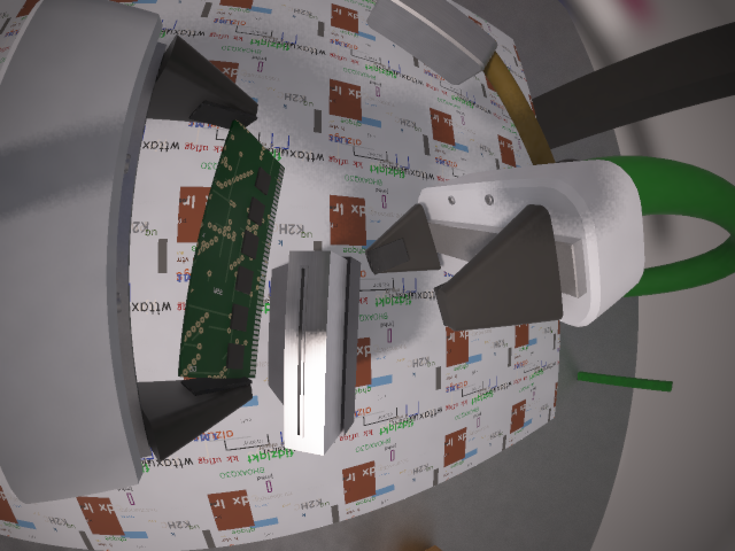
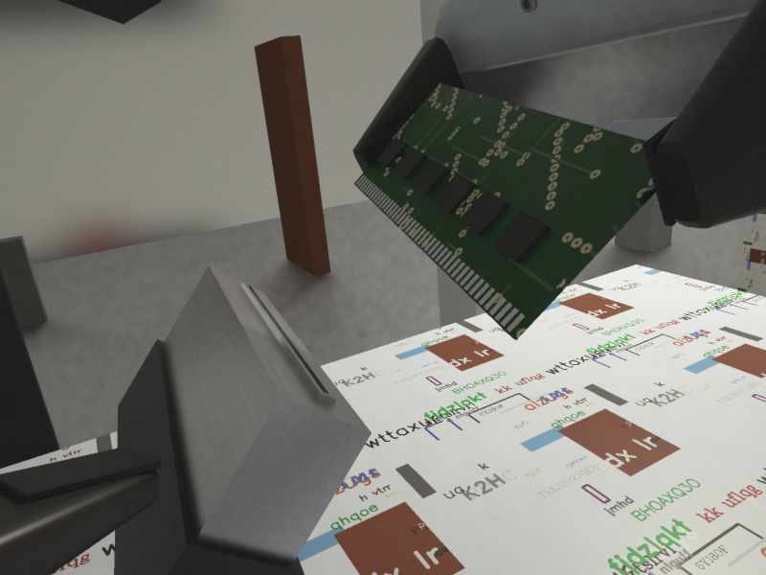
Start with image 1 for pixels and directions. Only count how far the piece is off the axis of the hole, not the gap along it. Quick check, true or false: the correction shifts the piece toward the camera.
False
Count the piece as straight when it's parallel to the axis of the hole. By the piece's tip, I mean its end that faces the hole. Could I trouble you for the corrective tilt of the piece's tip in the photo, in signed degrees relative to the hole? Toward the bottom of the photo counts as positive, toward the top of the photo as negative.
-11°
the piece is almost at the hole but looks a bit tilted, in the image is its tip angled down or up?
its tip is angled down.
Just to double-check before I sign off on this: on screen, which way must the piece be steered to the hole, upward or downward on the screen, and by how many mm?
Downward, 43.3 mm
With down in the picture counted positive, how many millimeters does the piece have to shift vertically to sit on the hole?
43.3 mm
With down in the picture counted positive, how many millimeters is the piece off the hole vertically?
-43.3 mm
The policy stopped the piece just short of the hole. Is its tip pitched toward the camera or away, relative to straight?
Its tip is pitched toward the camera.
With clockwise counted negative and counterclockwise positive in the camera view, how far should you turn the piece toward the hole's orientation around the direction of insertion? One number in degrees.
-2°
